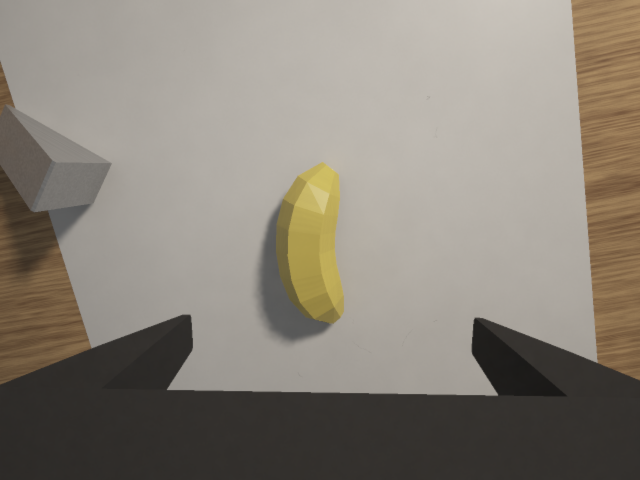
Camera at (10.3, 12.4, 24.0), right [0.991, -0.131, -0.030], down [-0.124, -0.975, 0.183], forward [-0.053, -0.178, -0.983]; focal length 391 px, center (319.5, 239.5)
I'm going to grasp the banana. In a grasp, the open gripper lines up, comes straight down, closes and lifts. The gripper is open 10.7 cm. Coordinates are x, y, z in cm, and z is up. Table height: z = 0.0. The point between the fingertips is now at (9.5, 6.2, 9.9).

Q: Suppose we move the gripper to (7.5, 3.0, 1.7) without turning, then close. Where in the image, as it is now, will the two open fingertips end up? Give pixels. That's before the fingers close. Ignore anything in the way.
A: (217, 328) and (393, 330)

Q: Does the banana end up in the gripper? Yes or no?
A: No

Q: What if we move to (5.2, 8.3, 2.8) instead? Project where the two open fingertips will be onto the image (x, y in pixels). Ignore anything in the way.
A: (154, 252) and (345, 253)

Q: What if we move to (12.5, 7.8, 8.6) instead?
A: (267, 272) and (534, 274)

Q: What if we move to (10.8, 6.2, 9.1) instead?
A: (230, 319) and (497, 322)

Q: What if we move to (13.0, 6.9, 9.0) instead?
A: (283, 295) and (553, 298)

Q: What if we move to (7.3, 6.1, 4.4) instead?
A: (188, 294) and (391, 296)

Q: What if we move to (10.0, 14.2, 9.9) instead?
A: (163, 117) and (473, 116)

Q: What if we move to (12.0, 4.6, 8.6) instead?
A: (268, 346) and (524, 350)
